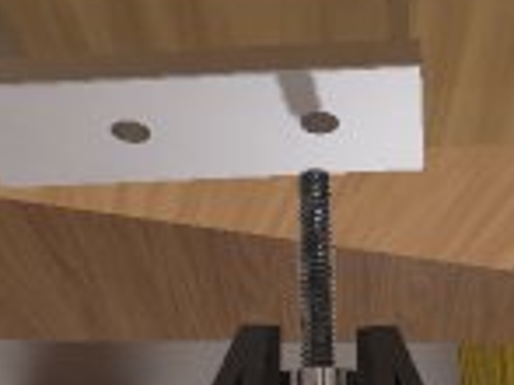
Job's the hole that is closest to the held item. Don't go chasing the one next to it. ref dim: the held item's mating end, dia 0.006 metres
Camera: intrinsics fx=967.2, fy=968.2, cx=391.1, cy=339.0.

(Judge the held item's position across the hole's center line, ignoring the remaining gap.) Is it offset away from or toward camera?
Away

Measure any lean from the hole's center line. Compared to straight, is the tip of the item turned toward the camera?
Yes
